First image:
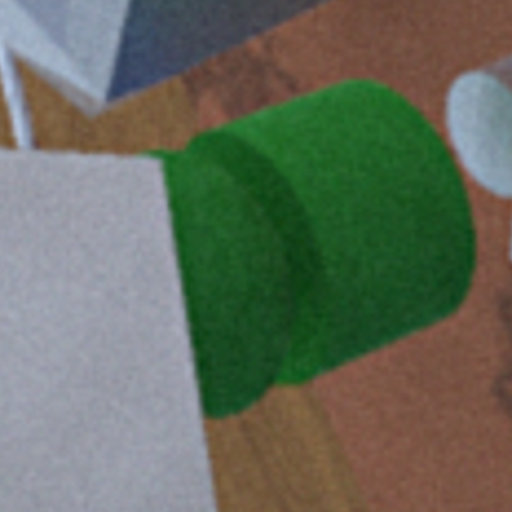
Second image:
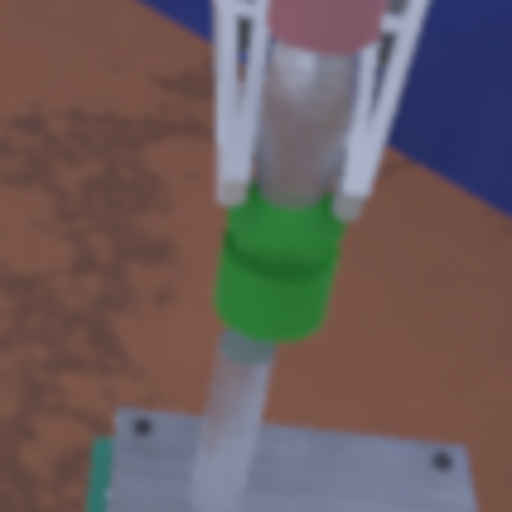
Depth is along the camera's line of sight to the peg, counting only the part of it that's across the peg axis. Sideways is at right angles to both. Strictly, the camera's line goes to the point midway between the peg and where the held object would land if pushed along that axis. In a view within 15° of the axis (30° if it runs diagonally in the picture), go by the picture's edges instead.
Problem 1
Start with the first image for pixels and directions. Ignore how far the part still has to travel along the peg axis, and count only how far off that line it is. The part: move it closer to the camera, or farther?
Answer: Closer

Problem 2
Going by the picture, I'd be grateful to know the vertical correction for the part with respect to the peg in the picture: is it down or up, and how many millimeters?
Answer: Up, 1 mm

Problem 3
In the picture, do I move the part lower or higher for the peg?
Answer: Move it higher in the picture.
